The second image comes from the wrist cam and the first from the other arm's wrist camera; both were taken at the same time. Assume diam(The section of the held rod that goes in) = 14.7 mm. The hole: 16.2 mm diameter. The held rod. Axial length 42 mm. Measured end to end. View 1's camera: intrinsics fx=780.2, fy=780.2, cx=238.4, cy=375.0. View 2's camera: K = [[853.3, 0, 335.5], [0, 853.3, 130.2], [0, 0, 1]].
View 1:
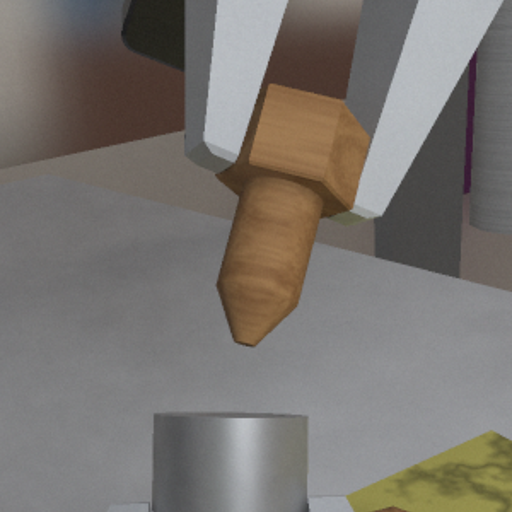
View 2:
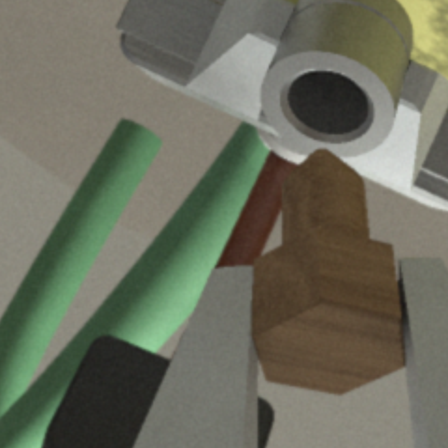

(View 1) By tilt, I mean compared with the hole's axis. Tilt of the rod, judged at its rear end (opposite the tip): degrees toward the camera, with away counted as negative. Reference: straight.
-6°

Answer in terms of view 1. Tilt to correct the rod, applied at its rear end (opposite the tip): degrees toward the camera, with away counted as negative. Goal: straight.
6°

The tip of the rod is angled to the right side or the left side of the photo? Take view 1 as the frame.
It is angled to the left side.

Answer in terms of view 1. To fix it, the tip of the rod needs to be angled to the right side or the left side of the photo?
It needs to be angled to the right side.

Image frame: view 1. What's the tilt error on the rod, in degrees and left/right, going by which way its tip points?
14° left

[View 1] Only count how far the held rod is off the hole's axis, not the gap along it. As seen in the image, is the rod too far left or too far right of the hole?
Too far right
